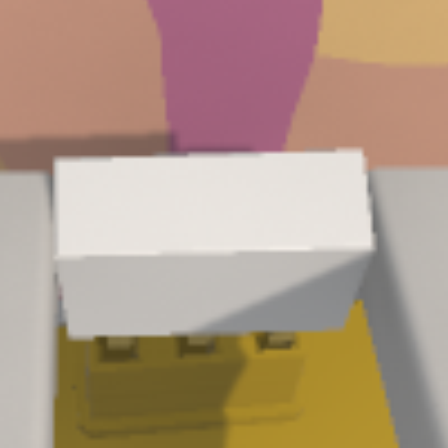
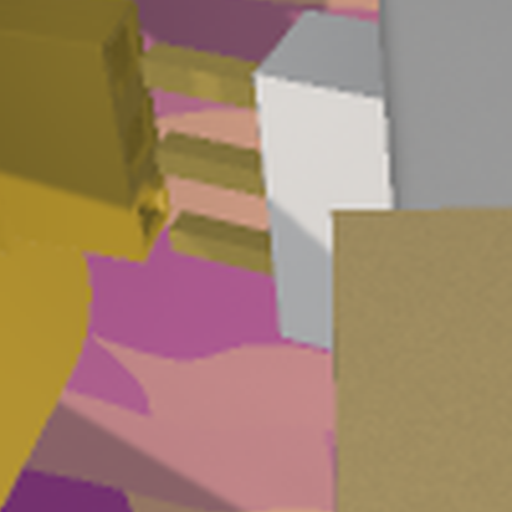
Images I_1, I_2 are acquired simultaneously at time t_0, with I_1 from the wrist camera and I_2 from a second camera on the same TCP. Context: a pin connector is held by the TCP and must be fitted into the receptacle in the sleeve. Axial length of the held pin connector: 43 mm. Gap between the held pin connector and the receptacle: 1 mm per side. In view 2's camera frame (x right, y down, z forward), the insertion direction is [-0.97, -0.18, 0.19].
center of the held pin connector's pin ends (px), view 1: [199, 332]
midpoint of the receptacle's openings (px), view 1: [195, 335]
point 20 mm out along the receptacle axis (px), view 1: [205, 267]
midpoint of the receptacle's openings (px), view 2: [139, 137]
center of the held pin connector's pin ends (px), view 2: [164, 151]
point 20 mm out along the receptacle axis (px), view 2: [302, 165]
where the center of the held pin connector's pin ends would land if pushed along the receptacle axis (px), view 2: [135, 146]
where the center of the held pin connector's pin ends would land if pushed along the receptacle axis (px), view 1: [198, 343]

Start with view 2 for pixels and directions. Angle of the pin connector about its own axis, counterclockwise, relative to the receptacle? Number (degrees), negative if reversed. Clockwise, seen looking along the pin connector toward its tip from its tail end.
-4

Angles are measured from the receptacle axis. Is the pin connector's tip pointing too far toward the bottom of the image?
No

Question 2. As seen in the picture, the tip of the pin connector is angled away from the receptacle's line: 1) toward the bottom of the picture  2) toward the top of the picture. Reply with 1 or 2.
2

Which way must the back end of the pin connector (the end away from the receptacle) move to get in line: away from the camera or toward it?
Away from the camera

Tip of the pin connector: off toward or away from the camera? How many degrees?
Away, 7°
